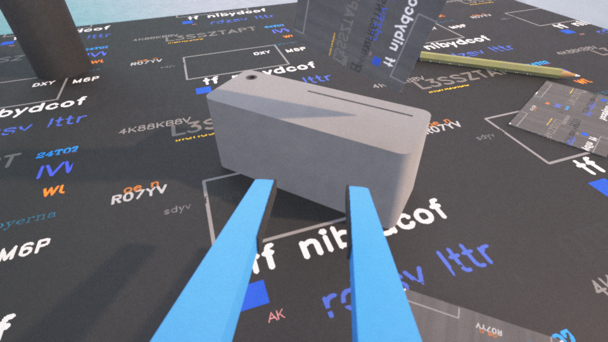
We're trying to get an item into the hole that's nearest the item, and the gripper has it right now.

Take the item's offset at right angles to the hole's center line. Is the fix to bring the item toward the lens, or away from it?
Away from the lens, 3 mm.

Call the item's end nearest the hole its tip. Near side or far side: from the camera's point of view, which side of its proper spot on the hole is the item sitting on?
Near side

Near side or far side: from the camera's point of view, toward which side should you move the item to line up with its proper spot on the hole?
Far side

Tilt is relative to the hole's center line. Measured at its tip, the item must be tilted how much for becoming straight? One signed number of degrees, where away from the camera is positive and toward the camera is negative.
-14°

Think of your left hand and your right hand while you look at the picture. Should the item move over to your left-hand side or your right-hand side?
It should move over to the right-hand side.

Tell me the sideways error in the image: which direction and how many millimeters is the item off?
Left, 7 mm

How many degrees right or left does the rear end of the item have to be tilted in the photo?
12° left.

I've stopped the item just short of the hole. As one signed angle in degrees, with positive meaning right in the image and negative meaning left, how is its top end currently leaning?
12°

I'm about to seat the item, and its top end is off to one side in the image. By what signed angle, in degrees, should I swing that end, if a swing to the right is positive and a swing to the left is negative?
-12°
